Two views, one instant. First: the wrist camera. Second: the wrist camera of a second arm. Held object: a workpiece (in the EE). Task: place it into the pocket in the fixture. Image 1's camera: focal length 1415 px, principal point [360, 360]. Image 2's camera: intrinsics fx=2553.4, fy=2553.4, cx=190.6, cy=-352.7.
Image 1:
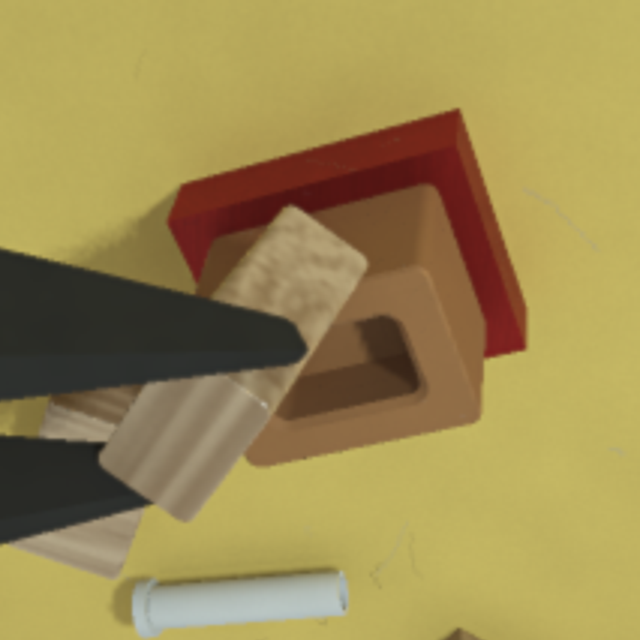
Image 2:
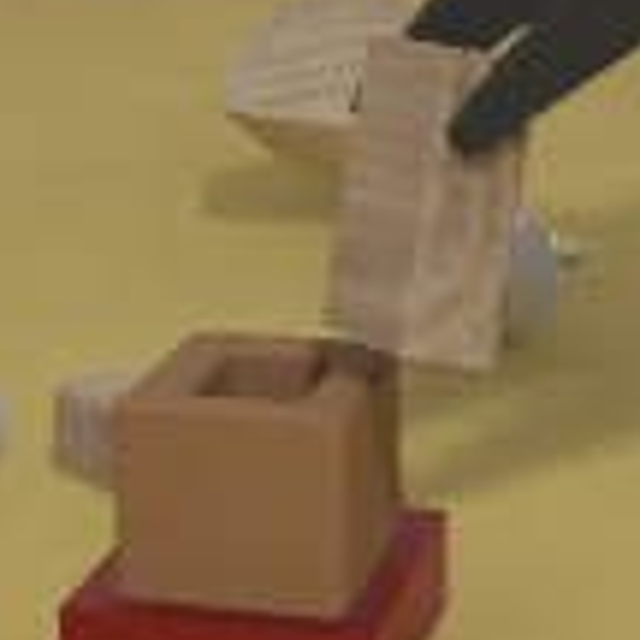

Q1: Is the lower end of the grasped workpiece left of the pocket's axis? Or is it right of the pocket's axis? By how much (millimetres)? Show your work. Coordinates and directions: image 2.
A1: Leading end at [404, 347], pocket at [262, 371]
Gap along the axis ≈ 3.7 mm
Pushed straight in, it lands at [405, 383]
Its miss has a component of 142.1 px right
Scale that way ≈ 9.95 px/mm
Offset = 142.1 / 9.95 = 14.3 mm
Final answer: right, 14.3 mm
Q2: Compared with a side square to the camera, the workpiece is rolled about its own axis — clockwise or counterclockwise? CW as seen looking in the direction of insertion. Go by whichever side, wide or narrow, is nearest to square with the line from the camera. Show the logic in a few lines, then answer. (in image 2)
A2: Across its leading end, its midline runs from [357, 341] to [451, 353]
Square to the camera, that would run from [350, 336] to [459, 357]
So it's rolled about 30° counterclockwise
Final answer: counterclockwise
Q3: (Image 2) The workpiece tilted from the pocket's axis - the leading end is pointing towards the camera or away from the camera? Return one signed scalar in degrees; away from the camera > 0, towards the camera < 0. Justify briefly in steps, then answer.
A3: If it were straight, the workpiece would be seen about 76° from end-on
It's seen about 84° from end-on
Its back end leans 84 - 76 = 8° away from the camera, so its leading end points towards the camera
Final answer: -8
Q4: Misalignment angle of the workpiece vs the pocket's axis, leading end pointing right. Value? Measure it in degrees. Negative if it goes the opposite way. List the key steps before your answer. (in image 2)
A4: Leading end at [404, 347]
30 mm back along its center line: [453, 47]
If it were straight, that would be at [403, 45]
The difference has a component of 52.1 px right
At about 9.97 px/mm, that's 52.1 / 9.97 = 5.2 mm
Its back end leans asin(5.2 / 30) = 10° that way, so its leading end points left
Final answer: -10
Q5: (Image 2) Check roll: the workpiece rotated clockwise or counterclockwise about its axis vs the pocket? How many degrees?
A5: counterclockwise, 40°
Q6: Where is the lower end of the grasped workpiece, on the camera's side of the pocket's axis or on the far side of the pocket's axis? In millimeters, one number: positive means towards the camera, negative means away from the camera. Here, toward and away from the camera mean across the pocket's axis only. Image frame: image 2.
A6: +4.1
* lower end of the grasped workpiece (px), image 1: [290, 288]
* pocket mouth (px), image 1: [332, 374]
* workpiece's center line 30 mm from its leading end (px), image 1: [181, 437]
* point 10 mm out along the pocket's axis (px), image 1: [322, 428]
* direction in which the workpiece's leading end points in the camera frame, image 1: [0.29, -0.50, 0.81]
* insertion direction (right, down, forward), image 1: [0.10, -0.59, 0.80]
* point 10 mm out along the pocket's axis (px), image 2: [262, 272]
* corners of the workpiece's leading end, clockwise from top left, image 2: [316, 323], [408, 335], [498, 371], [401, 359]
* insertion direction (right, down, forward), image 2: [0.00, 1.00, -0.02]
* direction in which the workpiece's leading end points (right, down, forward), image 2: [-0.18, 0.97, -0.13]
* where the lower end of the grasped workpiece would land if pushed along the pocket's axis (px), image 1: [294, 270]
